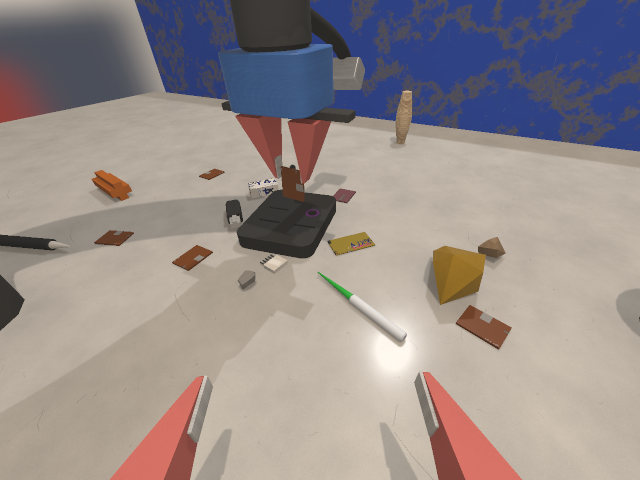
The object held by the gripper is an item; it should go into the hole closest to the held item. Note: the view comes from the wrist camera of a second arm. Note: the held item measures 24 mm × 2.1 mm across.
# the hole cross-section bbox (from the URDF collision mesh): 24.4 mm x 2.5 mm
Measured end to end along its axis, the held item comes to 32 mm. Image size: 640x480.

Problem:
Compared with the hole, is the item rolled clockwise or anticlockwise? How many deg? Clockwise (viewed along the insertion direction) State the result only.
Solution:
Clockwise, 9°

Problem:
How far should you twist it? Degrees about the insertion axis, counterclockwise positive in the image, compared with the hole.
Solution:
+9

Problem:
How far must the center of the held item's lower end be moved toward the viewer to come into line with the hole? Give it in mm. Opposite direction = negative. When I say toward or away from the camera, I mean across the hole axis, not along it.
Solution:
3.2

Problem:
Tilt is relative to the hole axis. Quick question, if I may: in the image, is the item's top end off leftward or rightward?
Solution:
It is off 3° rightward.

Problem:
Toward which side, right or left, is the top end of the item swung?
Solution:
right

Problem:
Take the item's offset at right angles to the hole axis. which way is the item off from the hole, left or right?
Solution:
left

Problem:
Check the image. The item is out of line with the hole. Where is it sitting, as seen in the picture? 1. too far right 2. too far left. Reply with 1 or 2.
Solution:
2

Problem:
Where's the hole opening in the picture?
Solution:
(304, 225)

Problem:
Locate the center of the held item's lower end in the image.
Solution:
(293, 198)

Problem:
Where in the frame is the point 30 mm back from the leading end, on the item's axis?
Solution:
(292, 170)

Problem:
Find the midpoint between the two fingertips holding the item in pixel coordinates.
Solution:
(292, 179)

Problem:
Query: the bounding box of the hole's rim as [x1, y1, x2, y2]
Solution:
[293, 223, 315, 228]

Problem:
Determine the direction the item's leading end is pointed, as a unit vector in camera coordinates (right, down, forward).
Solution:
[-0.02, 0.76, 0.65]

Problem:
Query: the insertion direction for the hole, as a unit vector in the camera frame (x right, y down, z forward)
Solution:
[0.04, 0.78, 0.63]

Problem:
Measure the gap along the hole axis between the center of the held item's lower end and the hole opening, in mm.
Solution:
31.7 mm

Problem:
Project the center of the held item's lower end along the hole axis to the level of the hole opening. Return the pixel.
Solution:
(296, 224)

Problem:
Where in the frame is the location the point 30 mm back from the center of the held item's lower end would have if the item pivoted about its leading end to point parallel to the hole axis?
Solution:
(290, 170)
